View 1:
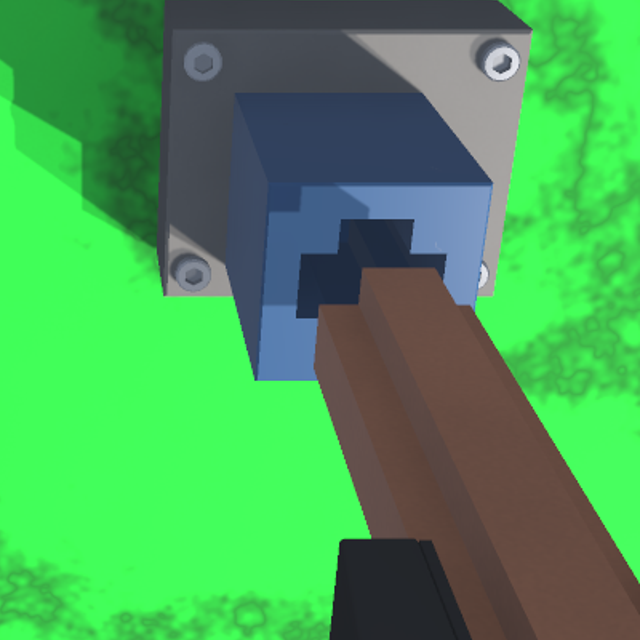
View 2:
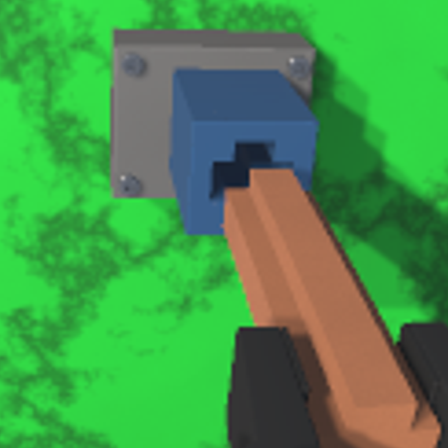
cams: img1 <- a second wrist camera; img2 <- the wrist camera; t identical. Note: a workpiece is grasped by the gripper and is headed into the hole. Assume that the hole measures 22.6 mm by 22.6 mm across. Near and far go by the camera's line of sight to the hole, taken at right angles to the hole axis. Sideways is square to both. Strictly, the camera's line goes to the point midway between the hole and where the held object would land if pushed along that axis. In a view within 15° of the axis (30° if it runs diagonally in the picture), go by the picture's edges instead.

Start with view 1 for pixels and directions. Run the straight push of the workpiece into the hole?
Yes. It's lined up and straight, so slide it straight in.

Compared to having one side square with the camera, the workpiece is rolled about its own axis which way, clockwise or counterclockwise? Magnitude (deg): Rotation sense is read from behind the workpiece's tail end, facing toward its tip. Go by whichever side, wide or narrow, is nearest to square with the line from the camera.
Clockwise, 28°
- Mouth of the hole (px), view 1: x=370, y=286
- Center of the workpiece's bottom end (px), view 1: x=390, y=336
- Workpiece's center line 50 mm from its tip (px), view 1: x=482, y=532
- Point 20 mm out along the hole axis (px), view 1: x=397, y=343
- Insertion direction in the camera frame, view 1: [0.00, -0.44, 0.90]
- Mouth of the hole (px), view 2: x=252, y=180
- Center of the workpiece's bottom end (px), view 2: x=266, y=208
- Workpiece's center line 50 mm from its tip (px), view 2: x=315, y=319
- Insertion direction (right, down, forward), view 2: [0.00, -0.44, 0.90]
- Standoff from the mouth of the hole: 1.74 cm
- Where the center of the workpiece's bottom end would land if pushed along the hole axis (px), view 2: x=253, y=180
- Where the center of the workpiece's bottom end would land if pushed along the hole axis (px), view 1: x=367, y=287
